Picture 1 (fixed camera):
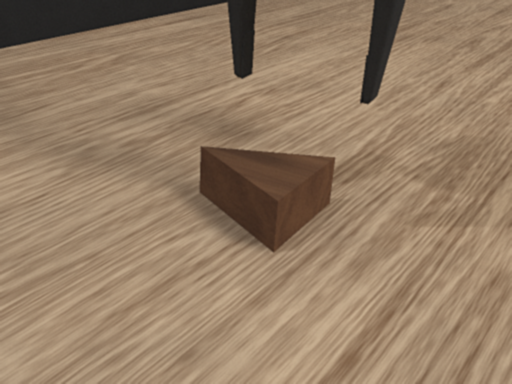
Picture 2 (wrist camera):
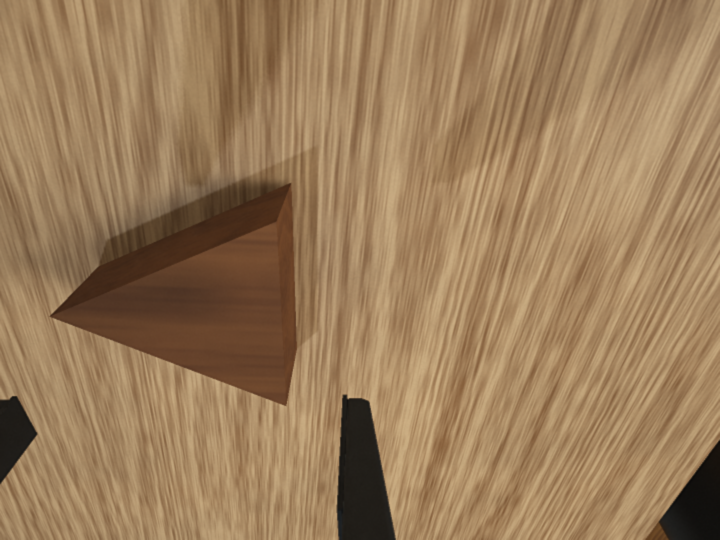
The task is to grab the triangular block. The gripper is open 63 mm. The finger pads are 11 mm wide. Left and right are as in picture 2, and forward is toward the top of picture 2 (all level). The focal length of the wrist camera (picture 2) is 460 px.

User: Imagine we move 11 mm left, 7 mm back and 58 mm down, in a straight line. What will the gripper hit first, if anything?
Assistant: The triangular block
